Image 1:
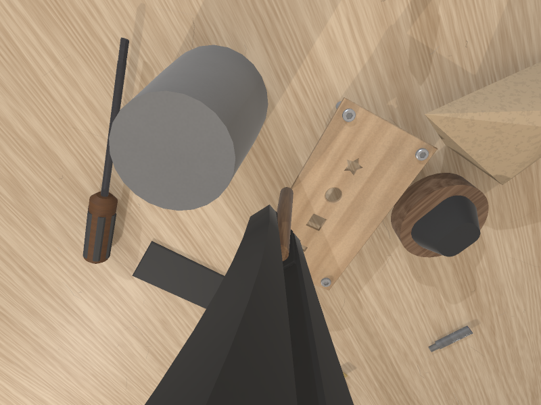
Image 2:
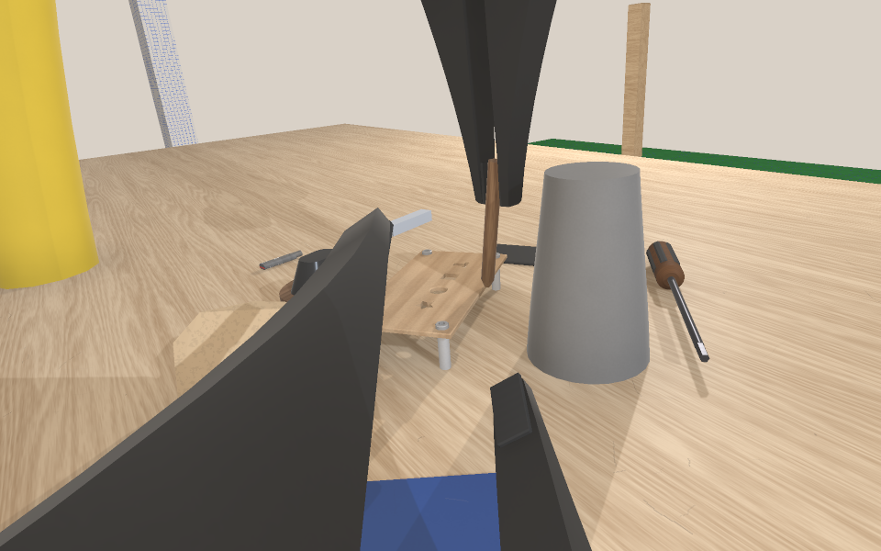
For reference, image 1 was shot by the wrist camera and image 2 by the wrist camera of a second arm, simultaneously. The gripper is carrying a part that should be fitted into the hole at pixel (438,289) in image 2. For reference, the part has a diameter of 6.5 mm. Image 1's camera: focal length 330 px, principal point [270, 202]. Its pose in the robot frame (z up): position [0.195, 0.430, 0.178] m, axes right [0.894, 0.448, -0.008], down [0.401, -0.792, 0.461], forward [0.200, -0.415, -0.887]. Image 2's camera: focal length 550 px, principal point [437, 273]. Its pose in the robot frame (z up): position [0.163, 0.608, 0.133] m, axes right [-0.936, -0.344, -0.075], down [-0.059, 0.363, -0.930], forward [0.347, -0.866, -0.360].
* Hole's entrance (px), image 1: [334, 195]
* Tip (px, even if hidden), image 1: [287, 190]
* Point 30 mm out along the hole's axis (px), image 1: [345, 226]
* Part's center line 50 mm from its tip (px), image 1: [281, 236]
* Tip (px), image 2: [487, 285]
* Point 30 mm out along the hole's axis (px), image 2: [433, 231]
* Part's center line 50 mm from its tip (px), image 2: [493, 187]
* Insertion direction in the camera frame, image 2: [0.08, 0.93, 0.36]
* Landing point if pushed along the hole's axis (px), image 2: [487, 286]
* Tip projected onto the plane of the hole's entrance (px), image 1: [287, 190]
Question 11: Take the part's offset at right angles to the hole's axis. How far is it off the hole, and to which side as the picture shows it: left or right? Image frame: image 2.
23.9 mm to the right
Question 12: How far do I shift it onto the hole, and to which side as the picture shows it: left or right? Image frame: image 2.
23.9 mm to the left
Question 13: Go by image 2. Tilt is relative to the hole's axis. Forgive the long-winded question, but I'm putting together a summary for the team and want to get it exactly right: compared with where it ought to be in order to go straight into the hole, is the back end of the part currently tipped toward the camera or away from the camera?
Toward
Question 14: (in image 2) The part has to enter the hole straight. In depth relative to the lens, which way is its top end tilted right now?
Toward the lens
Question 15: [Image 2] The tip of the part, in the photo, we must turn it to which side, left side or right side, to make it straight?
right
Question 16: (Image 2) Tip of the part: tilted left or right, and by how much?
Left by 5°
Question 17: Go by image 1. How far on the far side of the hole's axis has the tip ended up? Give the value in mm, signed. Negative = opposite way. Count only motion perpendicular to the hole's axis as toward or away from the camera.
-8.8
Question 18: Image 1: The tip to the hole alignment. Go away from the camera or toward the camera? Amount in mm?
Away, 8.8 mm
